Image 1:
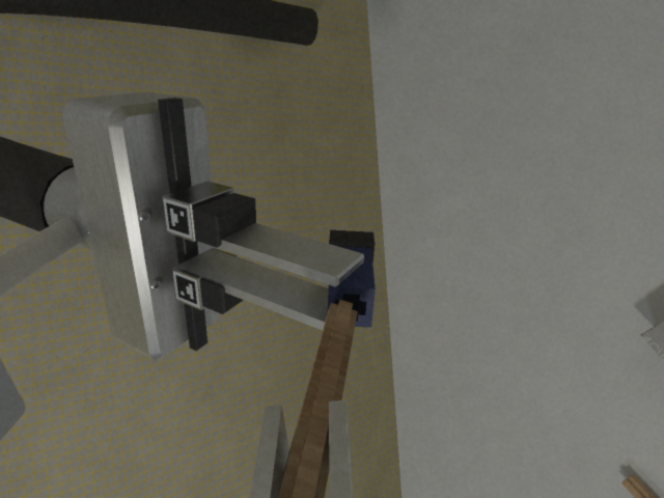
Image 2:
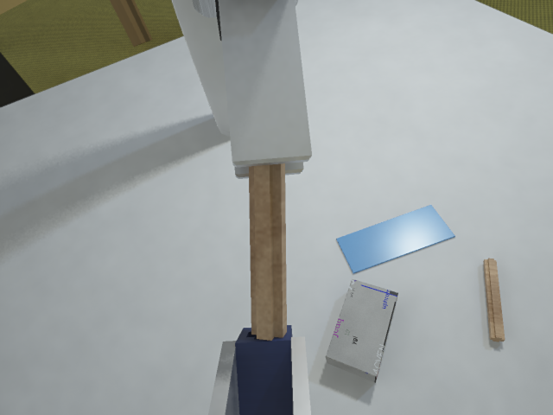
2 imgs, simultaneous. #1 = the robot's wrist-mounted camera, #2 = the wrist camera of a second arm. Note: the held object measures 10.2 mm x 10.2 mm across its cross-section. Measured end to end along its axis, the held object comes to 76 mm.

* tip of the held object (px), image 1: (342, 312)
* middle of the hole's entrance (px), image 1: (350, 307)
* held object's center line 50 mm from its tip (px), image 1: (316, 426)
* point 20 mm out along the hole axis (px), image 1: (350, 341)
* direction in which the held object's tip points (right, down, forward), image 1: [0.16, -0.49, 0.86]
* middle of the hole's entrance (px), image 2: (265, 333)
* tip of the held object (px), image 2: (269, 333)
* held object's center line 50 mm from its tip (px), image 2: (267, 173)
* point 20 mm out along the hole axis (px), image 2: (260, 271)
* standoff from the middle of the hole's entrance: 1 mm
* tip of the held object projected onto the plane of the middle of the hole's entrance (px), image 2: (269, 335)
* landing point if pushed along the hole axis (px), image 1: (342, 310)
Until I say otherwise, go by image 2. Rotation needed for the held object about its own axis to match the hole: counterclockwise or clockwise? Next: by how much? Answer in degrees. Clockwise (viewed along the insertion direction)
counterclockwise, 14°
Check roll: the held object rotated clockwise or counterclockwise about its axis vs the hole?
clockwise
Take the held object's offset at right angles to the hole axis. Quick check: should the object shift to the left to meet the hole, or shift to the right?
It should shift to the left.
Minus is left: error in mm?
1 mm
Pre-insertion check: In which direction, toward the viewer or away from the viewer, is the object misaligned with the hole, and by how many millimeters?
Toward the viewer, 3 mm
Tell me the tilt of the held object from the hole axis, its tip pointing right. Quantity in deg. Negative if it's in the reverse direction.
-3
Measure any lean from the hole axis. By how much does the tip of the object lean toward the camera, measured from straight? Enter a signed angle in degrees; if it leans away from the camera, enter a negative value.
-7°
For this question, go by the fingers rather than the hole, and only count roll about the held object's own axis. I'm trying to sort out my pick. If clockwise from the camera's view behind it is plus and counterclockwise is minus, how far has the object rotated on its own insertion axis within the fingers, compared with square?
21°
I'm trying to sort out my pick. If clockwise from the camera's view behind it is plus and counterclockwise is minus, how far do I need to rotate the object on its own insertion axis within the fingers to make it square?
-21°
